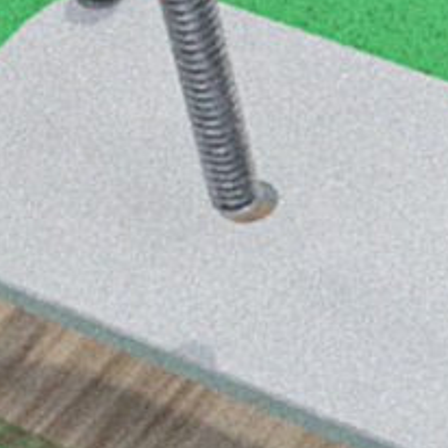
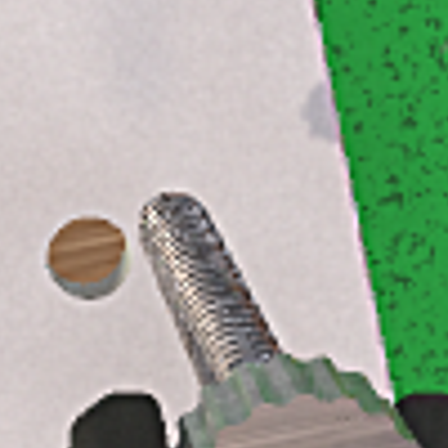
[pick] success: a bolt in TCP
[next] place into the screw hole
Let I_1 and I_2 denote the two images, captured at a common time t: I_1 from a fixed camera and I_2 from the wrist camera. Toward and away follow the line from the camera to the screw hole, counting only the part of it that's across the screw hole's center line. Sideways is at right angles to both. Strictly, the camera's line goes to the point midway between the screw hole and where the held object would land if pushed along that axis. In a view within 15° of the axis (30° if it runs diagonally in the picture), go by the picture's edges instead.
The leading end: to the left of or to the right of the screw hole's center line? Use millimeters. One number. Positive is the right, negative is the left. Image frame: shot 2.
7.5

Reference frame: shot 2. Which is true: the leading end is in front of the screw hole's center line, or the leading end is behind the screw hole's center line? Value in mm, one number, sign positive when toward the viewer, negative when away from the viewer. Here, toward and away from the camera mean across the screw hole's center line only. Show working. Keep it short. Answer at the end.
Shot 2: leading end at [173, 224], screw hole at [89, 258]
Shot 1: leading end at [236, 198], screw hole at [247, 201]
Let g be the gap along the axis, d the offset away from shot 2's camera, and s the offset to the right in shot 2
s ≈ 7.5 mm
In shot 2 it looks -0.3 mm out along the axis: 0.37 g + 0.93 d - 0.06 s = -0.3
In shot 1 it looks 0.5 mm out along the axis: 0.72 g + 0.36 d - 0.59 s = 0.5
Solving: g = 8.4 mm, d = -3.2 mm
So: 3.2

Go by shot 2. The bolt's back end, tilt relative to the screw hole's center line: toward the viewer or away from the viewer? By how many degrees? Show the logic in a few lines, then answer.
If it were straight, the bolt would be seen about 22° from end-on
It's seen about 23° from end-on
Its back end leans 23 - 22 = 1° away from the viewer, so its leading end points toward the viewer
So: away, 1°

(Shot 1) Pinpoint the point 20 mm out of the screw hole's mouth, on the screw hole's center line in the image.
[219, 70]

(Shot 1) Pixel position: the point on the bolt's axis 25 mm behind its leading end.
[192, 19]

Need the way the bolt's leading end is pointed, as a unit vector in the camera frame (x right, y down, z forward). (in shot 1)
[0.07, 0.62, 0.78]

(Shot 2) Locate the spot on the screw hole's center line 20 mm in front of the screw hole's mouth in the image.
[124, 355]

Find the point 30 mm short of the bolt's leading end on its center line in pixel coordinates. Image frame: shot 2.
[256, 400]

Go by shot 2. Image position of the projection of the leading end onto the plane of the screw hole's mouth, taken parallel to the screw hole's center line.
[155, 191]

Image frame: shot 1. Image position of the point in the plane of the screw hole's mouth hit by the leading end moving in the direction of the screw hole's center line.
[248, 251]
